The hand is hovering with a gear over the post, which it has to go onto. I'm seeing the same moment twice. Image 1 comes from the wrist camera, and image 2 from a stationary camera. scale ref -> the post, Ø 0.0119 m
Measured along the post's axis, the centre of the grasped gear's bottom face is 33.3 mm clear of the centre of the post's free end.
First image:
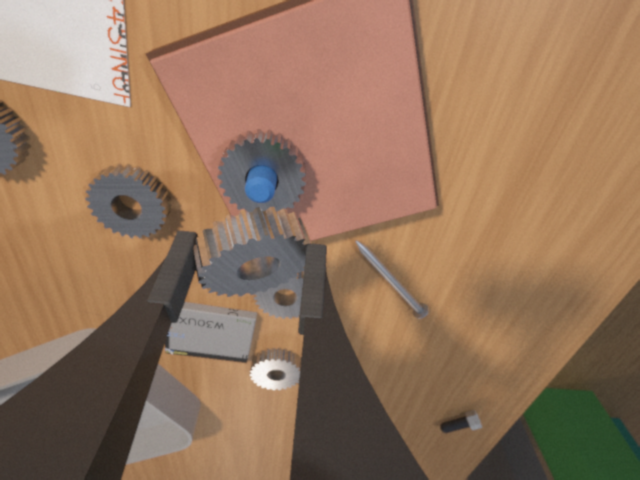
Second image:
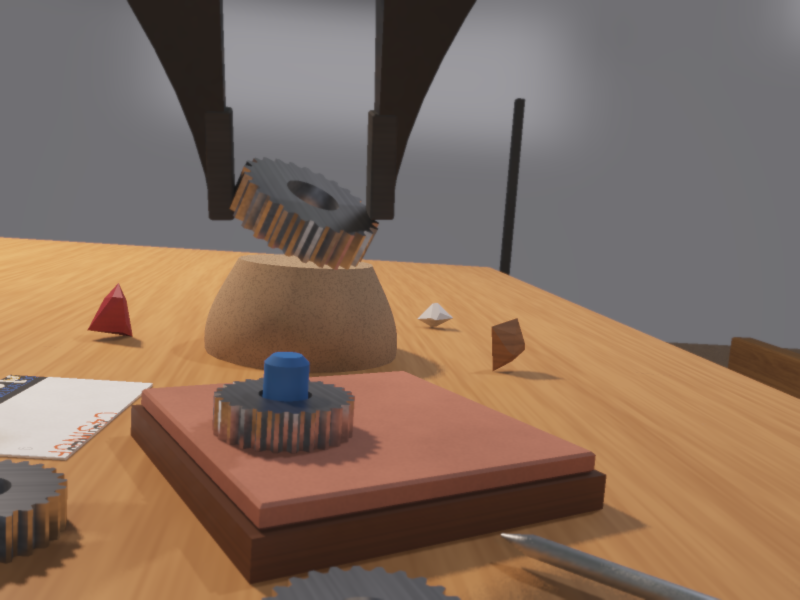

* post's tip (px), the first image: [259, 192]
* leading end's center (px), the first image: [251, 242]
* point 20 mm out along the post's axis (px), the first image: [253, 220]
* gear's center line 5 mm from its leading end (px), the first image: [255, 255]
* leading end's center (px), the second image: [297, 228]
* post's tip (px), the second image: [287, 354]
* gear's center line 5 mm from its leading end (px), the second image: [305, 211]
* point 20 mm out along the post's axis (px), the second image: [291, 279]
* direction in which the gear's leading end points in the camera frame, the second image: [-0.45, 0.80, 0.40]
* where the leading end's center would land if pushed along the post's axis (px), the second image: [290, 354]
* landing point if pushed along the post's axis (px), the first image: [261, 192]
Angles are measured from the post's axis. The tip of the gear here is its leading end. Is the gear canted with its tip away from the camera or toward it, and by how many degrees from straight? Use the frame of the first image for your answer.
Tip toward the camera, 18°
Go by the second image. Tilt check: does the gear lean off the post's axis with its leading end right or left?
left
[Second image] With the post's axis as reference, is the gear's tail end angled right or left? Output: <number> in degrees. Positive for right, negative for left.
20
